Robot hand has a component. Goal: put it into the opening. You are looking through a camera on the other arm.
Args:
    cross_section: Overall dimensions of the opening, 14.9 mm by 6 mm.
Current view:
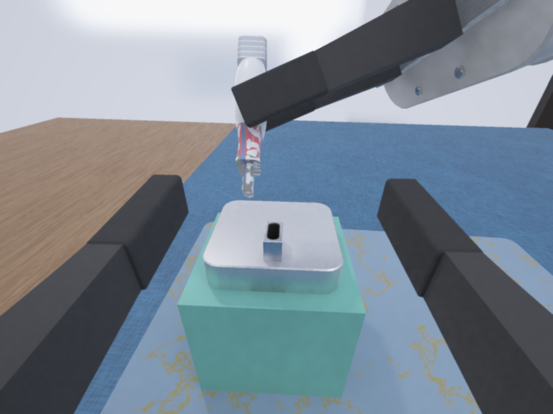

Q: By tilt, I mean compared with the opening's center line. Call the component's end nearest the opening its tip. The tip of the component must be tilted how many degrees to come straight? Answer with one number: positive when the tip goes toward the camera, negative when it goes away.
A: -40°

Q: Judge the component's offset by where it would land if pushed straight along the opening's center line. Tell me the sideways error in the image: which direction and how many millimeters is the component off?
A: Left, 12.5 mm

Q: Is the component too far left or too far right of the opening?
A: left

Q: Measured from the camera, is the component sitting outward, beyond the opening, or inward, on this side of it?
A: Inward

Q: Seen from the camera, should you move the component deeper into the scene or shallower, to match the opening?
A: Deeper

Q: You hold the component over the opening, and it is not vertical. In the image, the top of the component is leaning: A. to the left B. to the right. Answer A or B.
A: B

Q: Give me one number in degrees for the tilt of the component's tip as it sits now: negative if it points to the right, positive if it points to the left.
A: +3°
